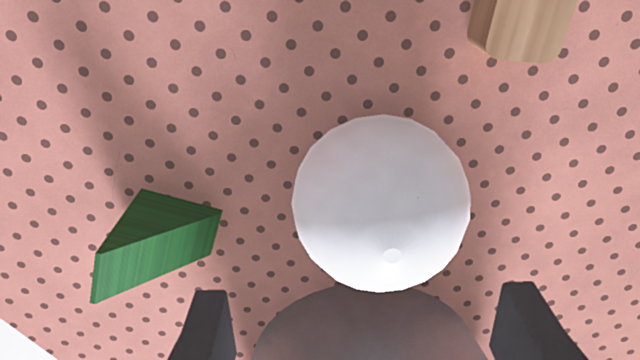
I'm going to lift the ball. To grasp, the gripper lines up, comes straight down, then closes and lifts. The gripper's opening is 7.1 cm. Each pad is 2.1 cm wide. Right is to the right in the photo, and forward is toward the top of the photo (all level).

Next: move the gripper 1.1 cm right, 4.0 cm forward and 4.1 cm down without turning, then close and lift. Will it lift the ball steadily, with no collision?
No
